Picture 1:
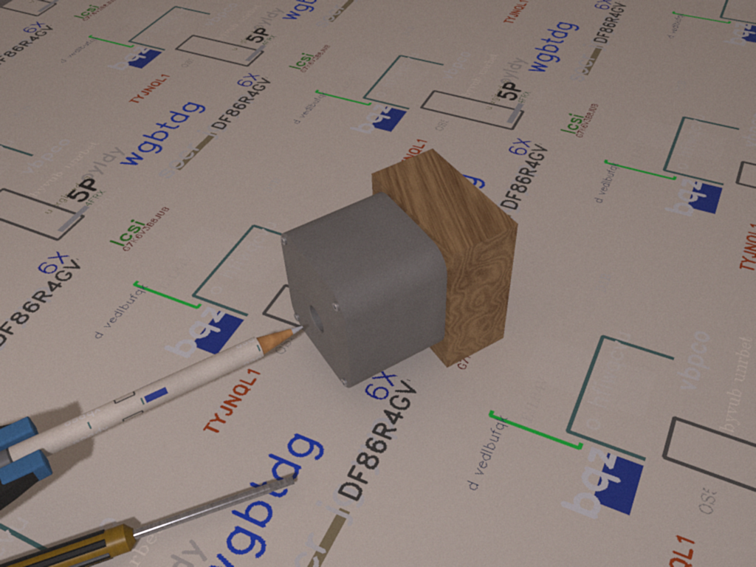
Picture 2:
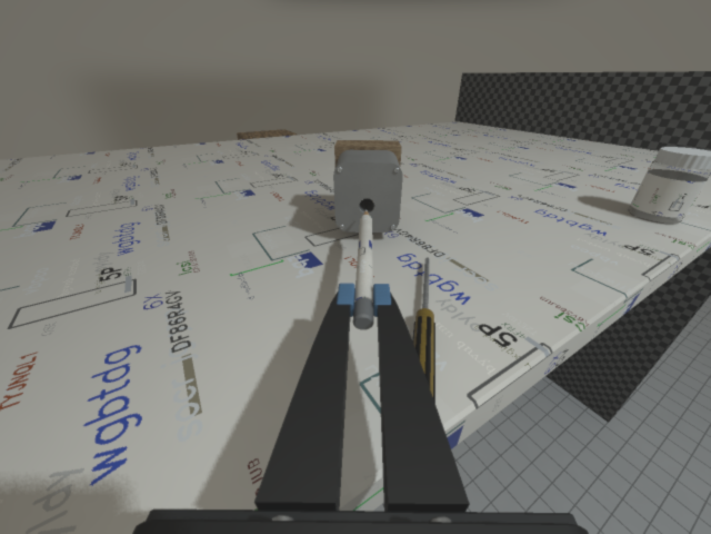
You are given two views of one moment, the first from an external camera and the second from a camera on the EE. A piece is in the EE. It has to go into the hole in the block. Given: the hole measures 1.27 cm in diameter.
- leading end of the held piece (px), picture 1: [302, 326]
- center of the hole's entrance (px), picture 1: [316, 319]
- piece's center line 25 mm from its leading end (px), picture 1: [250, 350]
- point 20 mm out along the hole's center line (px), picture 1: [275, 338]
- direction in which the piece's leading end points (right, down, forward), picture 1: [0.86, -0.39, 0.33]
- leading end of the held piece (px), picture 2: [366, 210]
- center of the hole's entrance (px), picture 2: [366, 206]
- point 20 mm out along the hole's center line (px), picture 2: [366, 215]
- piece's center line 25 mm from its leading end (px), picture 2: [366, 222]
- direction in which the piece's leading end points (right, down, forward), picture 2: [0.02, -0.53, 0.84]
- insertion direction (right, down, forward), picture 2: [0.01, -0.54, 0.84]
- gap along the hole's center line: 7 mm
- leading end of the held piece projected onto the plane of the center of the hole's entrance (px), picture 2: [366, 207]
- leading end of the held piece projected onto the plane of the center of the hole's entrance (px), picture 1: [316, 320]
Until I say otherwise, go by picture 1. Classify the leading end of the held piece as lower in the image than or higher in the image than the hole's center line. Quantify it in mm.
1 mm lower
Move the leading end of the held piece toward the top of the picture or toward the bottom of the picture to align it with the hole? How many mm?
1 mm up
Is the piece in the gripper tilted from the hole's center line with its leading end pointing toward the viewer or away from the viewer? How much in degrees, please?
0°
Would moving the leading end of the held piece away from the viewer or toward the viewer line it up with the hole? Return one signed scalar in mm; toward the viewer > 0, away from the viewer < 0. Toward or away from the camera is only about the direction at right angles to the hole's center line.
1
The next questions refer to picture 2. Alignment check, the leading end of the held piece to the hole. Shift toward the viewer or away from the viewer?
toward
